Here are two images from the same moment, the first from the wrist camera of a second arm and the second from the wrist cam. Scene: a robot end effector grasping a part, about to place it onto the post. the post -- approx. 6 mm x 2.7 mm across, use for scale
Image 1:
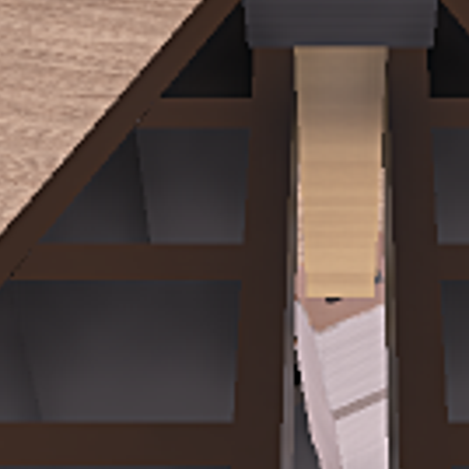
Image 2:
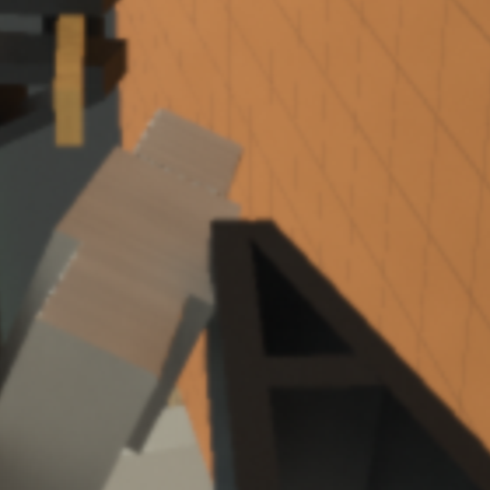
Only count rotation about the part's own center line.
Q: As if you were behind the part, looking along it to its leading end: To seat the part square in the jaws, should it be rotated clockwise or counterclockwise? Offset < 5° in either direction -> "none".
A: Counterclockwise
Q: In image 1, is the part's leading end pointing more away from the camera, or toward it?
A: Toward
